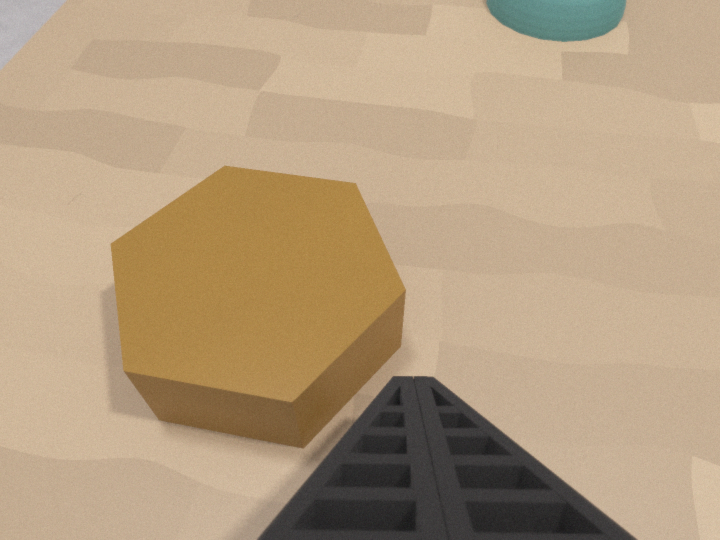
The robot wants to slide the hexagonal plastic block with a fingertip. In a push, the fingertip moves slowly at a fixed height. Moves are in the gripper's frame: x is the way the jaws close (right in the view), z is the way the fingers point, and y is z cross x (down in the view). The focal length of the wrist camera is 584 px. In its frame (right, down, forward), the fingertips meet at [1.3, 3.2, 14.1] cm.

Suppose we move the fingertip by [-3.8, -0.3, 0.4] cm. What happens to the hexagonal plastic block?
It slides, and turns clockwise by about 20° (seen from above).

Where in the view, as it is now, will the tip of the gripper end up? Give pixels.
[259, 383]

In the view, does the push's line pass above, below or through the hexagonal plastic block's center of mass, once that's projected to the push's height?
Below it
